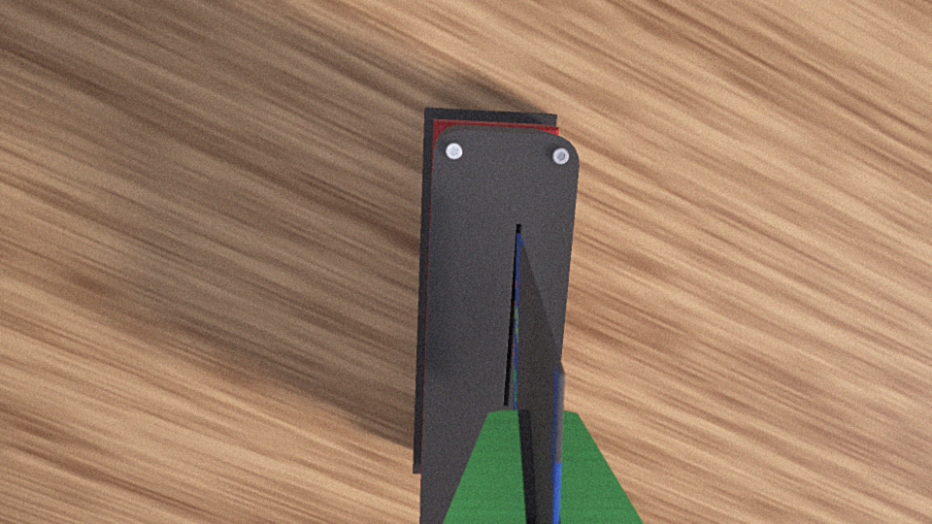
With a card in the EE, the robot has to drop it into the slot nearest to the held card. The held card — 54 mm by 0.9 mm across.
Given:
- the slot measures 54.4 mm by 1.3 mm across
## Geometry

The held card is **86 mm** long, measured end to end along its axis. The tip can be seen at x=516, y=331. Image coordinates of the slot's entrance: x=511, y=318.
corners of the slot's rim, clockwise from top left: x=515, y=228, x=520, y=228, x=508, y=402, x=503, y=402
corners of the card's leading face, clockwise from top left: x=516, y=238, x=520, y=238, x=515, y=417, x=512, y=417
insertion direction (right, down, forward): [-0.04, -0.25, 0.97]
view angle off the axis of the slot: 20 degrees
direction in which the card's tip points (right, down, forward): [0.01, -0.25, 0.97]
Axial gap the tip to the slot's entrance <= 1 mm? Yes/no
no
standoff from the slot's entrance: 10.4 mm
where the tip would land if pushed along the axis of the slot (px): x=512, y=318
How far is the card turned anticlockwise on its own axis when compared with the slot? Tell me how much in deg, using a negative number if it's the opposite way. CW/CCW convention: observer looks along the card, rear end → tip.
3
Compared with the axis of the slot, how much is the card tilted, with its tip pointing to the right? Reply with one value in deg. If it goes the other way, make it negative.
3
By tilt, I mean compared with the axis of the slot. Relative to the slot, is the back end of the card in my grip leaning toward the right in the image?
No
